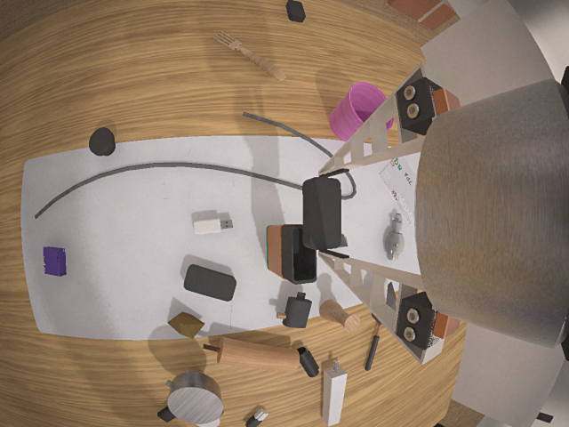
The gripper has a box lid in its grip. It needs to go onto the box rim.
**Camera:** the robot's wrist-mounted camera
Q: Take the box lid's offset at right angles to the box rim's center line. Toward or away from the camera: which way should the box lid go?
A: Toward the camera

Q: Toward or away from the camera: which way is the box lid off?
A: Away from the camera

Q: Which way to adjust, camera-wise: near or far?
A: Near.

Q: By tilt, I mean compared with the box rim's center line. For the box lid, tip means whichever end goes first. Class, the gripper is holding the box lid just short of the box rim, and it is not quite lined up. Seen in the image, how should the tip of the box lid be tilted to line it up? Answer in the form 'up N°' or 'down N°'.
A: down 4°

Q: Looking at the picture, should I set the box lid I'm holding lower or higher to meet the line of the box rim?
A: lower
